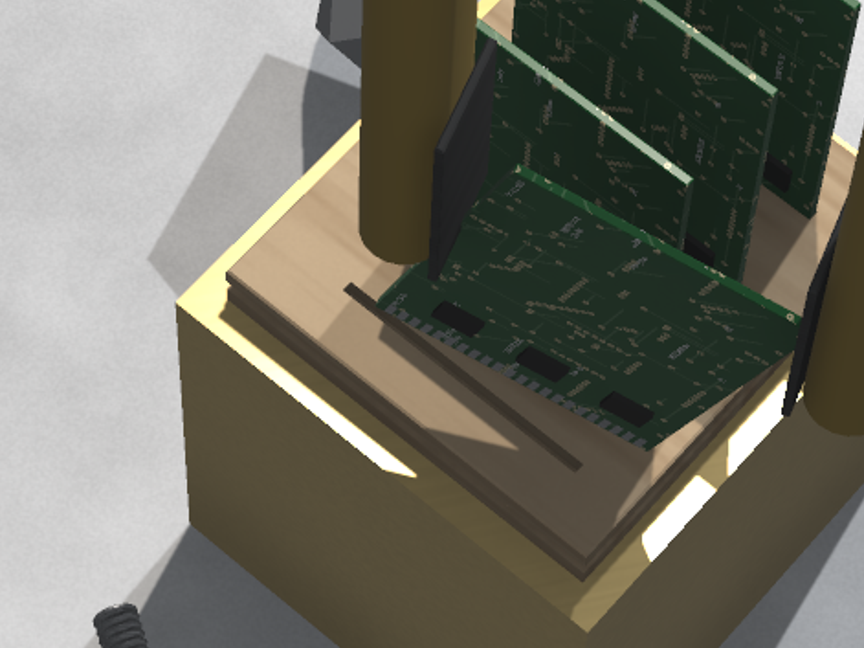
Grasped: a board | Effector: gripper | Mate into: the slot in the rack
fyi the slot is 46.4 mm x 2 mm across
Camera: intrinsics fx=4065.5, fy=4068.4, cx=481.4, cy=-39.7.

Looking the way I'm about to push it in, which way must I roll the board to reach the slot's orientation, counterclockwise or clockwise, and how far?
Clockwise, 18°.
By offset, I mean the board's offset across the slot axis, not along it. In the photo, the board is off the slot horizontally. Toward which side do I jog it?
The left side
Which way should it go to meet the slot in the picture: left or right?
Left
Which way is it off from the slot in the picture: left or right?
Right
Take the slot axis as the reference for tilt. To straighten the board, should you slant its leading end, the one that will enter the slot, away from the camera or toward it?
toward
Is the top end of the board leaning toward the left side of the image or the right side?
Right side
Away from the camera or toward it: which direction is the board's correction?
Away from the camera.
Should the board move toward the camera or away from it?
away
